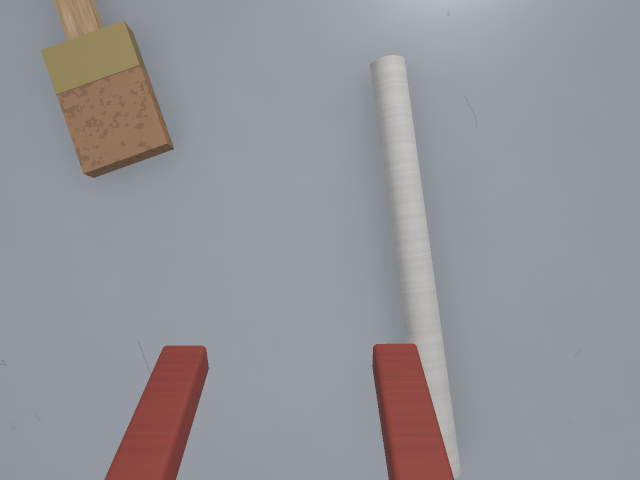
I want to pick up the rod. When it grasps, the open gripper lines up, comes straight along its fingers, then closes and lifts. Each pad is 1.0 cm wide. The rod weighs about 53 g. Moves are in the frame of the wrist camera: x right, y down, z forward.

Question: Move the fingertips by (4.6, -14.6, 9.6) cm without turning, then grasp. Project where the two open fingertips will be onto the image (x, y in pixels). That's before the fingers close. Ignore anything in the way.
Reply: (340, 27) and (442, 26)

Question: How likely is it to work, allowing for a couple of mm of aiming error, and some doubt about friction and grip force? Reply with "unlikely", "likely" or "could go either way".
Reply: unlikely
